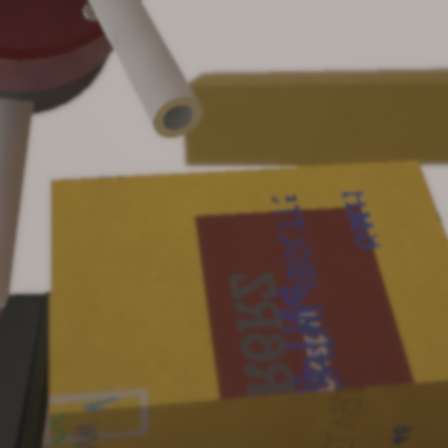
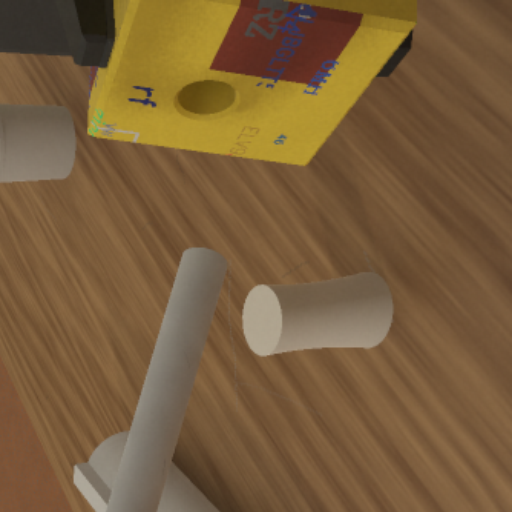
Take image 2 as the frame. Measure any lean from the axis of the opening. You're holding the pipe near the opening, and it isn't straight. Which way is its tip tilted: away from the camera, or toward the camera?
away
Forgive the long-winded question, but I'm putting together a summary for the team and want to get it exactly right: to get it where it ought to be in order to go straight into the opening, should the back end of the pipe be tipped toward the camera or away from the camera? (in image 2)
Away
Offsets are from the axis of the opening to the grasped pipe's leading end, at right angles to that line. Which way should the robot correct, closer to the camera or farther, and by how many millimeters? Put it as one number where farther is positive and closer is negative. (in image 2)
+2.0 mm
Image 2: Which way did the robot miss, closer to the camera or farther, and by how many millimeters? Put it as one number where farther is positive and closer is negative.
-2.0 mm
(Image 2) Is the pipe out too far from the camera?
No
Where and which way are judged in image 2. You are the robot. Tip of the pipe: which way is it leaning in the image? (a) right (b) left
a
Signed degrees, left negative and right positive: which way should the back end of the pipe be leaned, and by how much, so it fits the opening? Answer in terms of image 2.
+14°
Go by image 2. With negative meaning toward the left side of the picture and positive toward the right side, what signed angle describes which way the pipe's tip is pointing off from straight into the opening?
+14°
